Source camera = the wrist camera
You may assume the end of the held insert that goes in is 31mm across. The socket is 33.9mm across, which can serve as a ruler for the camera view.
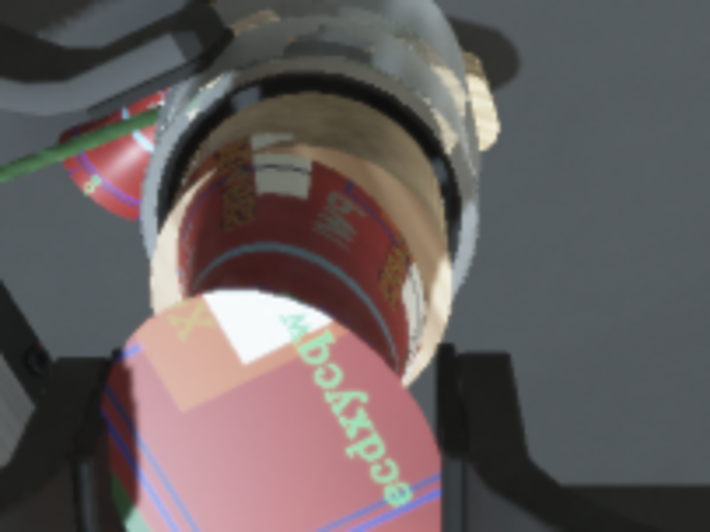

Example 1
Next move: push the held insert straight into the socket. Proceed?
Yes. It's lined up and straight, so guide it straight in.
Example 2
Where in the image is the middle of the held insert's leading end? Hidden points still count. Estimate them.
[310, 216]
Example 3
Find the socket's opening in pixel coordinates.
[309, 218]
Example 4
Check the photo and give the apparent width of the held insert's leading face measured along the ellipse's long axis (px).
252
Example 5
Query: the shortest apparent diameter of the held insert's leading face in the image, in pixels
235
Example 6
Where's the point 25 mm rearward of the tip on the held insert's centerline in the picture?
[298, 309]
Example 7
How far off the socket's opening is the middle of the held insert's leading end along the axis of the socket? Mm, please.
0.3 mm
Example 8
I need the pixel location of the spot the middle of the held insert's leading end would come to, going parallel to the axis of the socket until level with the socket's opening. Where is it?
[310, 215]
